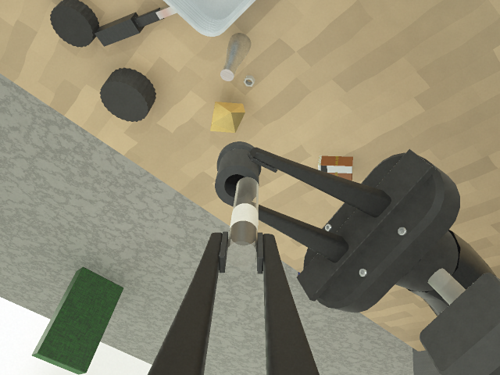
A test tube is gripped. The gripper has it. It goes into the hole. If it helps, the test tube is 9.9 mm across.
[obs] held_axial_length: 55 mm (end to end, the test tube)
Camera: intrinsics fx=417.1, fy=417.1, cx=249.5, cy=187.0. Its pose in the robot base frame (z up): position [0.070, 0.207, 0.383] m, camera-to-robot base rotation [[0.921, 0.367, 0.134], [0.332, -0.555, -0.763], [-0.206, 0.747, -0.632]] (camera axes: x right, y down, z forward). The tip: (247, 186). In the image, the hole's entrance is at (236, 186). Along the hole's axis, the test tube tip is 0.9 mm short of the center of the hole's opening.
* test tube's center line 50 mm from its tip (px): (242, 247)
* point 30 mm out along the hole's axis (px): (233, 215)
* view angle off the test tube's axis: 23.5°
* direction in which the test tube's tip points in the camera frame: [0.03, -0.40, 0.92]
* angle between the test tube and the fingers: 2.2°
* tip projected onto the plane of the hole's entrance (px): (247, 185)

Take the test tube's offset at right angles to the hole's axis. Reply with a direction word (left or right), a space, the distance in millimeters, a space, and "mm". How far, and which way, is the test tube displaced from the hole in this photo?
right 5 mm

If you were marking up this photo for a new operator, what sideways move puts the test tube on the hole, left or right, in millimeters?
Left, 5 mm

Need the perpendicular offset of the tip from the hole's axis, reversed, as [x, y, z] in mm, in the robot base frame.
[-4.3, -1.7, 1.0]

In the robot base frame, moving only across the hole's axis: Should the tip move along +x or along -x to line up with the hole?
-x

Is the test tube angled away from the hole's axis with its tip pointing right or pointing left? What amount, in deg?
right, 0.9°

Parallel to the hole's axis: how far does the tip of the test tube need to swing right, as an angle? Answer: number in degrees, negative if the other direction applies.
-0.9

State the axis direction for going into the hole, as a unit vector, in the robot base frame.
[0.00, -0.50, -0.87]

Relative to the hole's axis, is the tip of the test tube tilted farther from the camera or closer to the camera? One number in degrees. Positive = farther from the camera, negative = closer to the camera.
-2.0

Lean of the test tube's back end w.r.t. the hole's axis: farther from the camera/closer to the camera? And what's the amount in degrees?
farther, 2.0°

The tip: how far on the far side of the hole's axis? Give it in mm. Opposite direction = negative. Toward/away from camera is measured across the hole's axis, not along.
-1

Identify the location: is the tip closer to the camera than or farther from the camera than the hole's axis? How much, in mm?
closer, 1 mm
